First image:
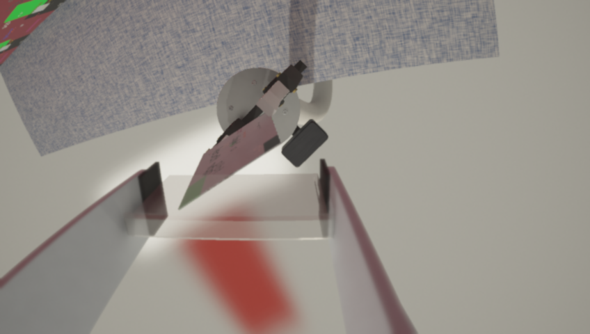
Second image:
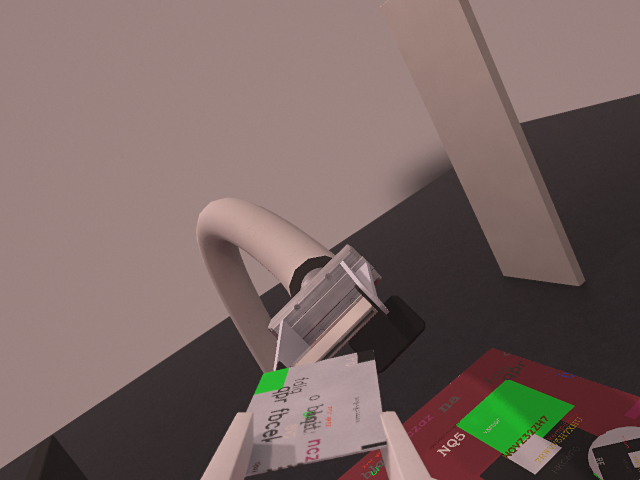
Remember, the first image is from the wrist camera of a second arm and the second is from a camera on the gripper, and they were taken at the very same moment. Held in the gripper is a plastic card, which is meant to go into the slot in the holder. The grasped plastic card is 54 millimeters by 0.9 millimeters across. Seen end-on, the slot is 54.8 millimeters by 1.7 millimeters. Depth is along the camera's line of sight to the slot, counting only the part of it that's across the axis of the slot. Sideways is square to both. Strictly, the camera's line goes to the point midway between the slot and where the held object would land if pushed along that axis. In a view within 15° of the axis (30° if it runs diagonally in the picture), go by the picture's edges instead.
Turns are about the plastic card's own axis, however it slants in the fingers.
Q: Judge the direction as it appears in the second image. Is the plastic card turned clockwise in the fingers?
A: no
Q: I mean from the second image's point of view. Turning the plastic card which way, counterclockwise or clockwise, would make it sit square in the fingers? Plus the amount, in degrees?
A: clockwise, 14°
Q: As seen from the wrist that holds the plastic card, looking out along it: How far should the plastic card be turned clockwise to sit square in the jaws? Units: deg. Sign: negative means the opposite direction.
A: +14
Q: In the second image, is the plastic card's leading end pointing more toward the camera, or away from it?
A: away
